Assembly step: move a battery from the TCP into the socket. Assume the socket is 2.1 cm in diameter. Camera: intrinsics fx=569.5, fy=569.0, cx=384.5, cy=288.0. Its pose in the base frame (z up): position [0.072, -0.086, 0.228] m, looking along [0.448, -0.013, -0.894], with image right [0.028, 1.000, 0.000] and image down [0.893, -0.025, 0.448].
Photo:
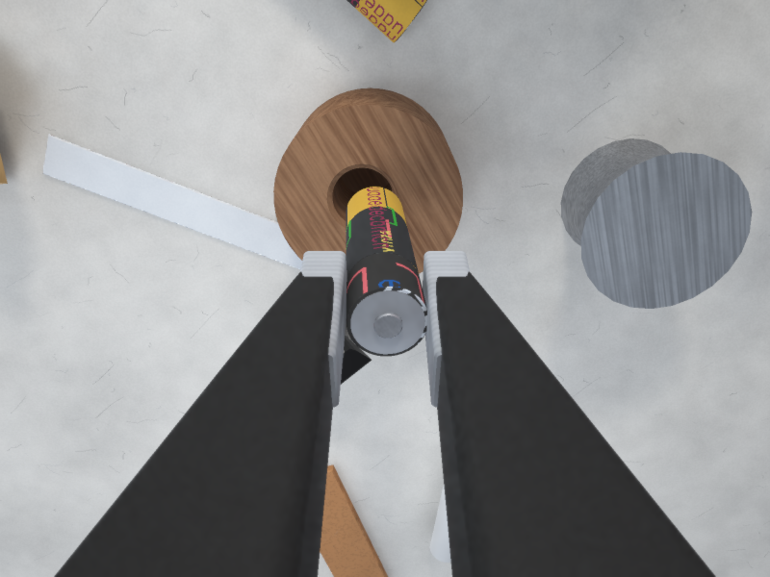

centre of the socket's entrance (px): (362, 199)
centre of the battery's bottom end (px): (374, 213)
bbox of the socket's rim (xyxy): [332, 169, 393, 227]
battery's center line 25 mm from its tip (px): (378, 246)
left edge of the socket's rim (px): (332, 196)
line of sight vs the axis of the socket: 18 degrees
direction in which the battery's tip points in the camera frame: [-0.06, -0.49, 0.87]
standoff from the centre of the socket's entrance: 0.0147 m
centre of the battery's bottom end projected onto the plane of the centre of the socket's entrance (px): (375, 199)
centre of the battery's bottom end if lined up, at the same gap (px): (361, 213)

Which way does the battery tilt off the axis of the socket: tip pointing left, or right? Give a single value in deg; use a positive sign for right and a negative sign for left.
-4

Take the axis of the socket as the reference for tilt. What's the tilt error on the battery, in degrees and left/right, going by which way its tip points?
4° left

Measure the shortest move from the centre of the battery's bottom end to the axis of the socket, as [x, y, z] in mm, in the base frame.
[-0.2, -4.3, 0.0]

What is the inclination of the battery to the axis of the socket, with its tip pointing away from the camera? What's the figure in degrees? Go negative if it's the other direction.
-2
